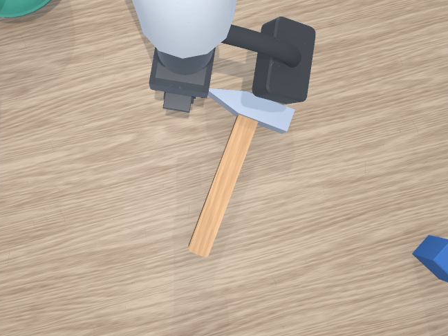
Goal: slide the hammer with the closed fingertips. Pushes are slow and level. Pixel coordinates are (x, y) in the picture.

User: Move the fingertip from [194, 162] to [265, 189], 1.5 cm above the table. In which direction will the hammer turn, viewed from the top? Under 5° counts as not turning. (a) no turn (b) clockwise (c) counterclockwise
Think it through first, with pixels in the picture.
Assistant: In the picture, it goes mostly right.
The center of mass is at [251, 116].
The push's line passes below the center of mass.
Pushing right, below the center of mass, turns it counterclockwise.
Answer: c
